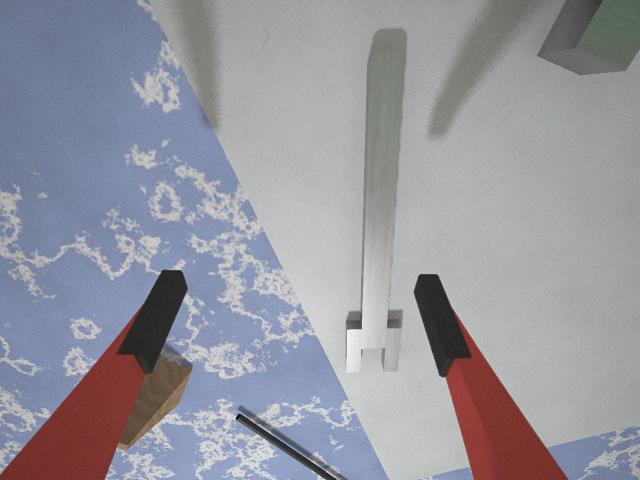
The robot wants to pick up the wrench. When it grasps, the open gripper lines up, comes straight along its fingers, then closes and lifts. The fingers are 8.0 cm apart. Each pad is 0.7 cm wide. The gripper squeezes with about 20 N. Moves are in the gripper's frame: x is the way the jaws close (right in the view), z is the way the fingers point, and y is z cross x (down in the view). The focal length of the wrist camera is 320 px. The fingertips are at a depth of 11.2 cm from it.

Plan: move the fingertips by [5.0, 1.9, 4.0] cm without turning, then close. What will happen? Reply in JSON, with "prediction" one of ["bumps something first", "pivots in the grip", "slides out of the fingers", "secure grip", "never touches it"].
{"prediction": "secure grip"}

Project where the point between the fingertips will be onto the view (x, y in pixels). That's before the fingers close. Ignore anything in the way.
[409, 250]

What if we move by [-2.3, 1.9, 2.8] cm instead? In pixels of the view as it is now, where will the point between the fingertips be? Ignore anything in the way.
[253, 264]

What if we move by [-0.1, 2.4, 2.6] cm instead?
[302, 276]

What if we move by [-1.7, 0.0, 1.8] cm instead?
[259, 248]
